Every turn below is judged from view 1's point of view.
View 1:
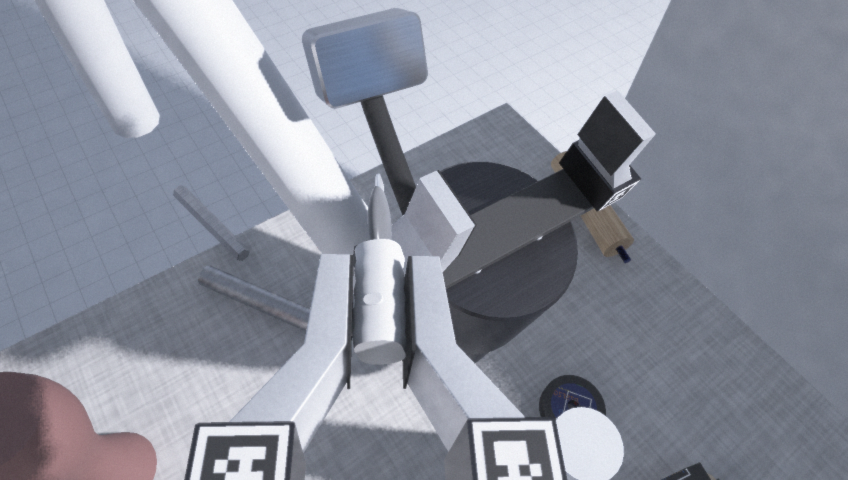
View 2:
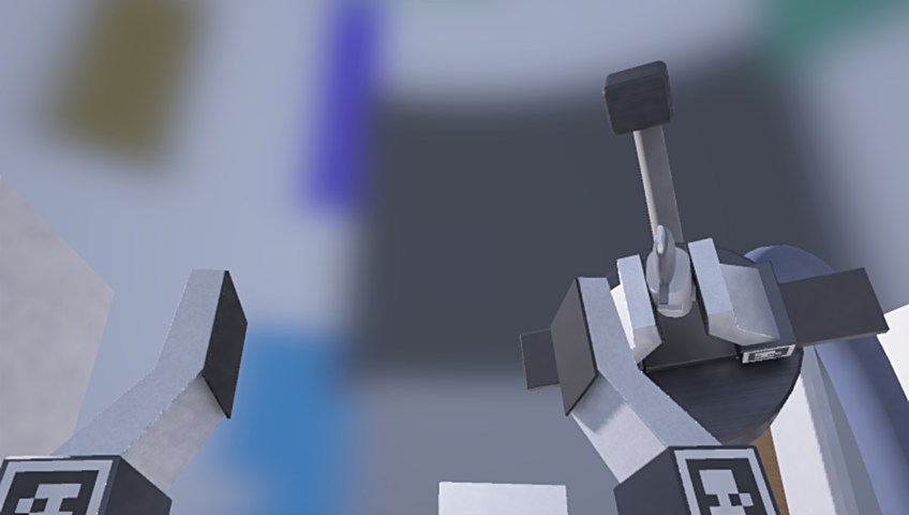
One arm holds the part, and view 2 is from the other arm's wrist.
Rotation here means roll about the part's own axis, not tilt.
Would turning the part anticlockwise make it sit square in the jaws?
No

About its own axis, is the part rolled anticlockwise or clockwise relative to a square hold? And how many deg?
15° anticlockwise
